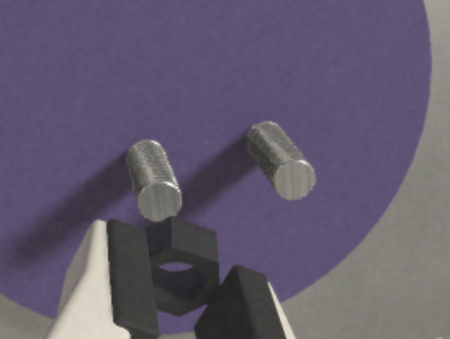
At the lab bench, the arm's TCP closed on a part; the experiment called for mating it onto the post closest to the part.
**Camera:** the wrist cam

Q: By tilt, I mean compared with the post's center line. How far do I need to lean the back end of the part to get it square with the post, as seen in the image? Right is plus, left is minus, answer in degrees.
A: 11°

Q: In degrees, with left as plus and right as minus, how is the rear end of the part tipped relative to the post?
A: +11°

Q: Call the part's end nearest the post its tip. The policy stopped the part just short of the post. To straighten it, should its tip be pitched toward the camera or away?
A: Its tip should be pitched away from the camera.

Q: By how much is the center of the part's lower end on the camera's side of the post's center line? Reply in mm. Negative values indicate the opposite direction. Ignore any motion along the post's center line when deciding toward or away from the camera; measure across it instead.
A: -1

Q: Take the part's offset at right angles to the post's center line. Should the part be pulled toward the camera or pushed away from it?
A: pulled

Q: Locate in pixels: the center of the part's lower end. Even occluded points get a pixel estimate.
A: [175, 251]

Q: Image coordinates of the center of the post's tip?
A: [159, 202]

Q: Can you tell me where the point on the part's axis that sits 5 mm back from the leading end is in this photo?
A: [175, 269]

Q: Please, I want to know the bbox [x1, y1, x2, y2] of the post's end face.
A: [137, 181, 182, 222]

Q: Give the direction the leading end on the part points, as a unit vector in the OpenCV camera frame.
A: [0.08, -0.70, 0.71]

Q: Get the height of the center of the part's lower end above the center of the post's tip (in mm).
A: 20 mm

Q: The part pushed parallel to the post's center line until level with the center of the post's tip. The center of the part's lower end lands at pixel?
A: [161, 205]

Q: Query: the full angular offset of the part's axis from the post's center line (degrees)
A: 16 deg
